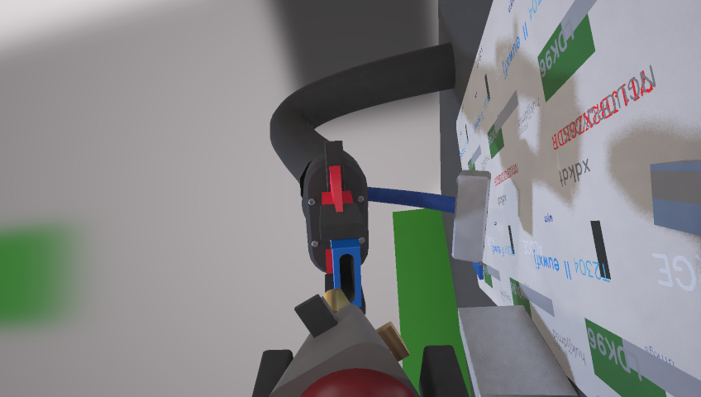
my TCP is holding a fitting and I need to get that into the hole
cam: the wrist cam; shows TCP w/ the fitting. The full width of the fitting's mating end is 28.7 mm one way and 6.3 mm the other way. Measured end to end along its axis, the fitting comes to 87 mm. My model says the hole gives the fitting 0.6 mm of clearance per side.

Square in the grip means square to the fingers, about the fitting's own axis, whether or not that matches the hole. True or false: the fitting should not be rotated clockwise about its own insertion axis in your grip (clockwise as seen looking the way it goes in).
False
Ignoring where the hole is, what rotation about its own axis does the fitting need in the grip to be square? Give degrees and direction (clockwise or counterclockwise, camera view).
28° clockwise
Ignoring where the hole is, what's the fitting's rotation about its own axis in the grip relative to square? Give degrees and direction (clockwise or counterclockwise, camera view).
28° counterclockwise
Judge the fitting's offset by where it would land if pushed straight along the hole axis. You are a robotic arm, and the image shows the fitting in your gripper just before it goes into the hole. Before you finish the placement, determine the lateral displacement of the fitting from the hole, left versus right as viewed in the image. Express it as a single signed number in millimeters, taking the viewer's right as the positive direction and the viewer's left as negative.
-2.9 mm
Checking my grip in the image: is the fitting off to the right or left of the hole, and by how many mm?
Left, 2.9 mm
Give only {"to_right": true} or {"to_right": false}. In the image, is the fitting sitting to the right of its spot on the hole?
{"to_right": false}
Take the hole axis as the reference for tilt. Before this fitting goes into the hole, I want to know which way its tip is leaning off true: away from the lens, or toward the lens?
Away from the lens
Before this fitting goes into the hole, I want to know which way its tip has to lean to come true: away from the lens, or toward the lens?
Toward the lens
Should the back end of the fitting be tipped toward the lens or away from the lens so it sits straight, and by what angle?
Away from the lens, 10°
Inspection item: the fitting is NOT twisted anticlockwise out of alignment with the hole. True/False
False
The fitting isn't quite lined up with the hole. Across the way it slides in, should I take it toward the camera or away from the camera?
away
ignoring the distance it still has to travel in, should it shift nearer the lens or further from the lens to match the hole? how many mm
further from the lens, 3.5 mm
